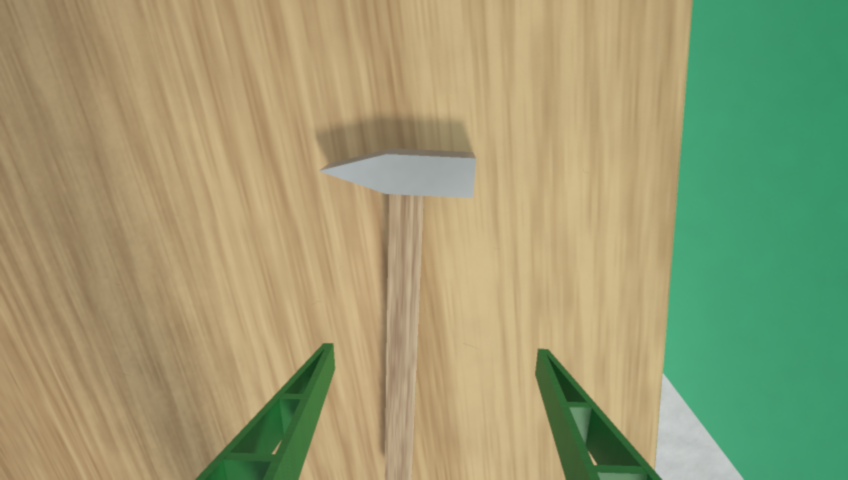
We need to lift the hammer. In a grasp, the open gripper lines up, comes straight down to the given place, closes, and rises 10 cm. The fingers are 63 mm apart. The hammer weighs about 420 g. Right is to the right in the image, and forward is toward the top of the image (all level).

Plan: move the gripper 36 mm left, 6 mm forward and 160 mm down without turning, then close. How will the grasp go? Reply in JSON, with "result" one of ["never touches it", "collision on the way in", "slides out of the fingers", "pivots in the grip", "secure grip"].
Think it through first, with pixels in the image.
Open fingertips: (333, 203) and (430, 204)
Their height above the table: 15 mm
Way in: clear.
The fingers overlap it by 3 mm from their tips.
Width at the pads: 21 mm
Once gripped, the pads press on it head-on.
Weight: about 420 g
Center of mass: (411, 201), 3 mm horizontally from the middle of where it's gripped
The pads can hold that.
Answer: {"result": "secure grip"}

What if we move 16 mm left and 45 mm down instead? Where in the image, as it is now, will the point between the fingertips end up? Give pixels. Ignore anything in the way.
(397, 292)

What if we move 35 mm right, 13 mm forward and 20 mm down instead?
(538, 294)

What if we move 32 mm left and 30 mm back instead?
(338, 433)

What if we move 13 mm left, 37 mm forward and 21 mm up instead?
(379, 279)
